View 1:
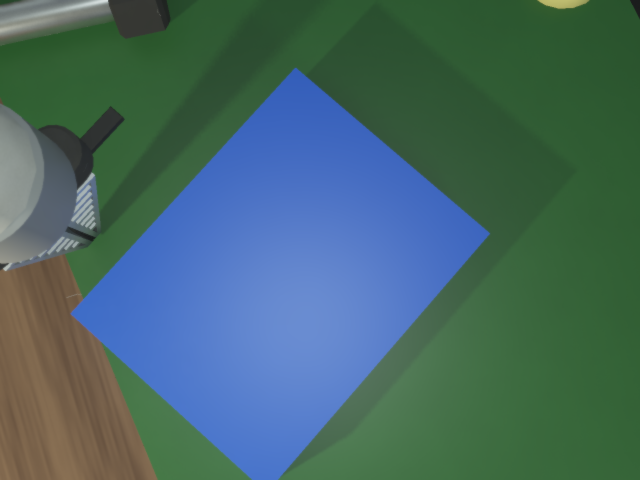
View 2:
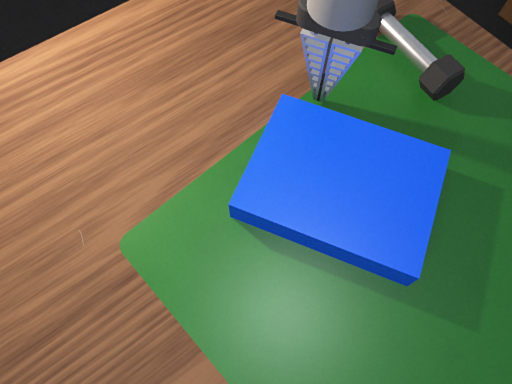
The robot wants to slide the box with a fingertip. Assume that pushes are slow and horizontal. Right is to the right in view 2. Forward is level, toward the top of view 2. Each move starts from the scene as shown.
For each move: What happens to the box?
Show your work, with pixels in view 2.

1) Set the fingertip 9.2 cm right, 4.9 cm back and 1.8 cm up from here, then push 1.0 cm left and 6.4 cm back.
Center of mass: (340, 183)
Path: (402, 122) to (402, 170)
Looking along the push, its line passes 6.6 cm left of the center of mass.
Pushing on the left turns it clockwise.
Answer: It slides, and turns clockwise by about 15° (seen from above).

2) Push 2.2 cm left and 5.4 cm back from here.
Center of mass: (340, 183)
Path: (319, 98) to (303, 133)
Looking along the push, its line passes 6.1 cm right of the center of mass.
Pushing on the right turns it counterclockwise.
Answer: It slides, and turns counterclockwise by about 10° (seen from above).

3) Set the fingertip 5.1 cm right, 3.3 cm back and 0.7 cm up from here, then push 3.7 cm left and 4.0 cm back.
Center of mass: (340, 183)
Path: (363, 116) to (336, 145)
Looking along the push, its line passes 3.4 cm right of the center of mass.
Pushing on the right turns it counterclockwise.
Answer: It slides, and turns counterclockwise by about 5° (seen from above).
